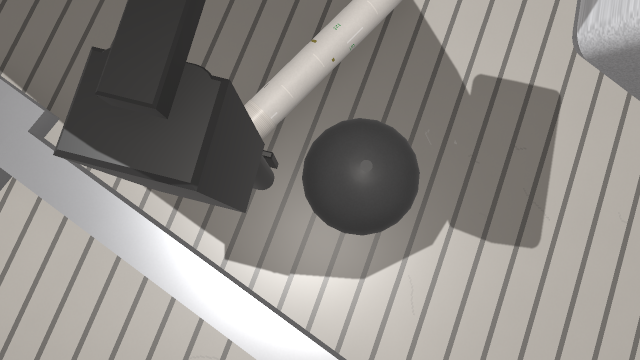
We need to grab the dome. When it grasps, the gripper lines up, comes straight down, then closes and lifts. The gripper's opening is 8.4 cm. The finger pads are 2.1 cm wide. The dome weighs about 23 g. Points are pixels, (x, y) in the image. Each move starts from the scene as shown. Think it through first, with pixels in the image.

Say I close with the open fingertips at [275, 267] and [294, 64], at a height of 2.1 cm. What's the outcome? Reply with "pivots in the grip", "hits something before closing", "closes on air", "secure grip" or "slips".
Way in: clear.
Between the pads: nothing. They close 0.6 cm to the side of it.
Answer: closes on air

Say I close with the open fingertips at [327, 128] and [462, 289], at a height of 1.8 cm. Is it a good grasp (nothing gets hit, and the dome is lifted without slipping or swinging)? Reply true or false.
Way in: clear.
The fingers overlap it by 0.9 cm from their tips.
They meet a corner or a slope.
That's too steep for friction to hold.
Answer: false
